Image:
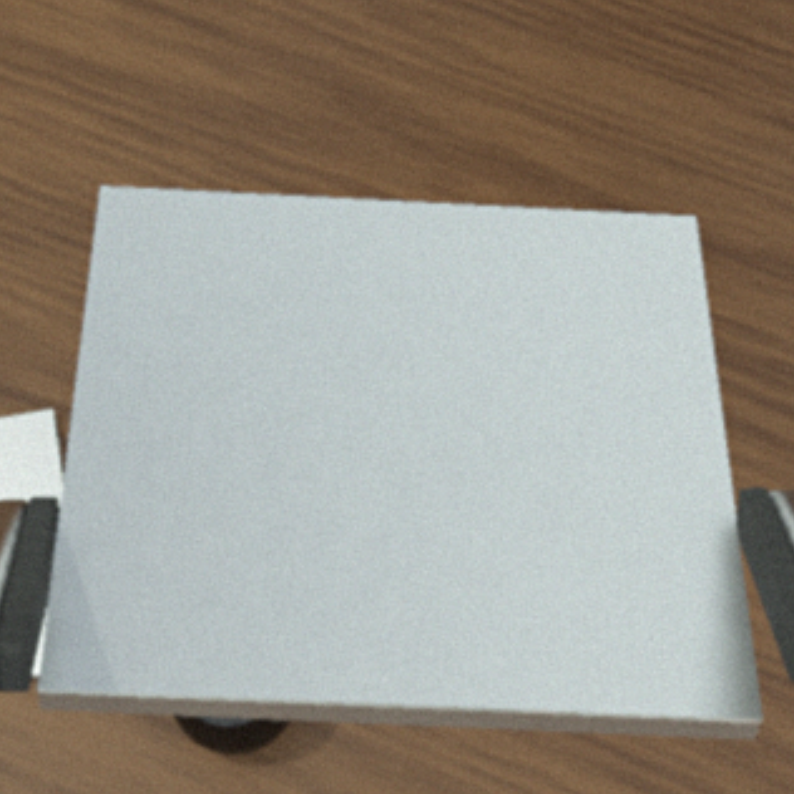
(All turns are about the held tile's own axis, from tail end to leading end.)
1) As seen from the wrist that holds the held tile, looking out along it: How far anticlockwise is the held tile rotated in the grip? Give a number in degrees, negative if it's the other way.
-3
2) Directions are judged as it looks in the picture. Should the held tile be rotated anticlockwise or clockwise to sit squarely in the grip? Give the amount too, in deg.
3° anticlockwise
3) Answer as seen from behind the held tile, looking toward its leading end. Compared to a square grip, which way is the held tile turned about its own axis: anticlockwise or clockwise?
Clockwise
